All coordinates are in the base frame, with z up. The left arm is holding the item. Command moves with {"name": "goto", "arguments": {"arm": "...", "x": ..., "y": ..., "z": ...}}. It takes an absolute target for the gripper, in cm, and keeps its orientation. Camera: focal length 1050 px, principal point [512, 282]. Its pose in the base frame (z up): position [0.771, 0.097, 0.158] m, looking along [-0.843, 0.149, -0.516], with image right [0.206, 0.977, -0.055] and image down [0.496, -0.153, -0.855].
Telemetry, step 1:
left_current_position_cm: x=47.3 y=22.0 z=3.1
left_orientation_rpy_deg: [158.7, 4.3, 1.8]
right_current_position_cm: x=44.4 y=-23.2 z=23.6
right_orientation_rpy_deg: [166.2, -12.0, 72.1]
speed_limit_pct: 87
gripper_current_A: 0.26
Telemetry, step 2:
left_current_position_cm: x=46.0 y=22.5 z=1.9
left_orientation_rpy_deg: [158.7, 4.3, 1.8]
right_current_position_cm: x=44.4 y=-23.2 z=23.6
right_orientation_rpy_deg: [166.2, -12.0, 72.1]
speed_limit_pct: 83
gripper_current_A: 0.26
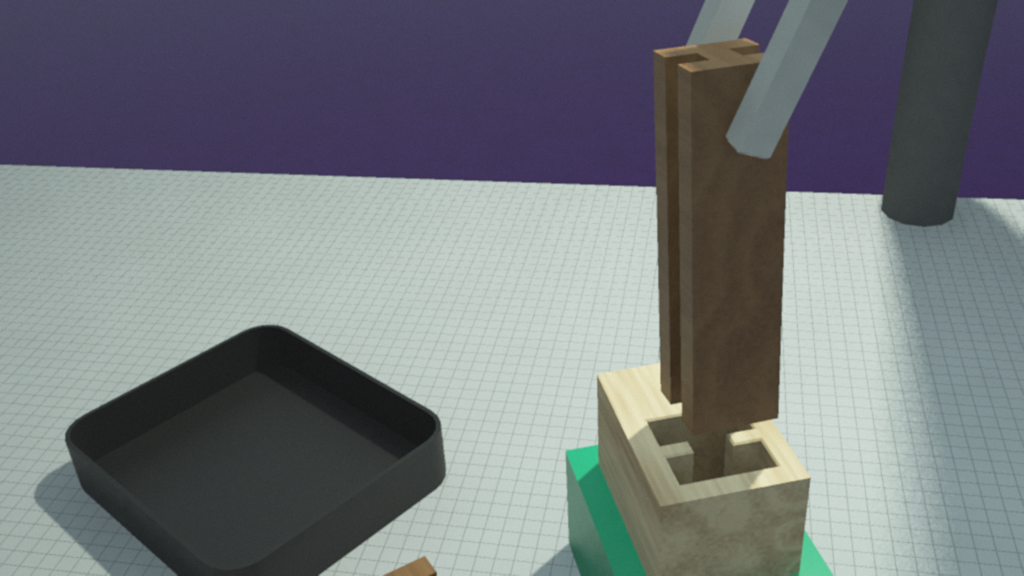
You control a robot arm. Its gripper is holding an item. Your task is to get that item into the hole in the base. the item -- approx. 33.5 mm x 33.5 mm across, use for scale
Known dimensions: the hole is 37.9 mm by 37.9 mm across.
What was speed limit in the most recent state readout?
83%
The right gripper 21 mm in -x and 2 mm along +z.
{"name": "goto", "arguments": {"arm": "right", "x": 42.3, "y": -23.2, "z": 23.8}}
